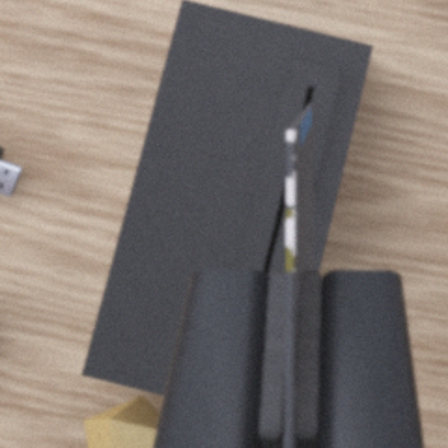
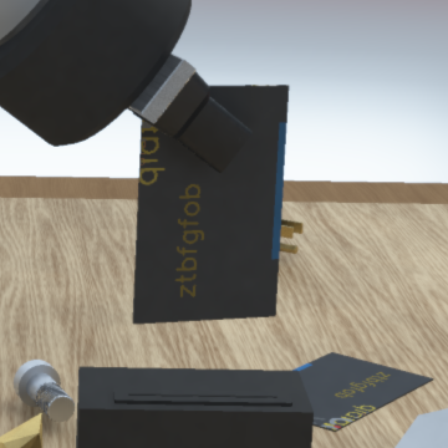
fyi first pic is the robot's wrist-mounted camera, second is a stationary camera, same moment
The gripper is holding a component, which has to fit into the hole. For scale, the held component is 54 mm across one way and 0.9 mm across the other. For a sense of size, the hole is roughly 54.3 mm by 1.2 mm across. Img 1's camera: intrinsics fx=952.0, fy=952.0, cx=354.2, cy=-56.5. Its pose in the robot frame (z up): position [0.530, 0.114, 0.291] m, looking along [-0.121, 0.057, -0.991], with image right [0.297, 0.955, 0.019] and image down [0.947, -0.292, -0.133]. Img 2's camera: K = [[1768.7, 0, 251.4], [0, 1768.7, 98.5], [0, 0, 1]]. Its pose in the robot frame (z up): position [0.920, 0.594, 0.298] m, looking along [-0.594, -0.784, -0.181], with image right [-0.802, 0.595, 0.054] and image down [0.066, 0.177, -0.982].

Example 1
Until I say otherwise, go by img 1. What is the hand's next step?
Turn the component 14° clockwise, as seen from its back end. Move the component 7.3 mm left and 3.2 mm toward the top of the picture. Then guide it straight in.
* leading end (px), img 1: (311, 247)
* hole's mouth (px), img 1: (282, 206)
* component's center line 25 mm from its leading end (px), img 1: (307, 274)
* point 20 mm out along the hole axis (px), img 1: (276, 220)
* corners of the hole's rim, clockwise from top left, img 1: (307, 91), (313, 92), (255, 326), (250, 324)
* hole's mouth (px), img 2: (203, 395)
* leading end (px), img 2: (205, 320)
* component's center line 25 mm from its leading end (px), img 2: (208, 253)
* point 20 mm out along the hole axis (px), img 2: (205, 343)
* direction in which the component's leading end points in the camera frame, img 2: [-0.05, 0.98, 0.18]
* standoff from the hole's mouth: 31.4 mm
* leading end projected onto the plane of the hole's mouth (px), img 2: (200, 403)
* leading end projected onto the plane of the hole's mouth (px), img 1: (314, 221)
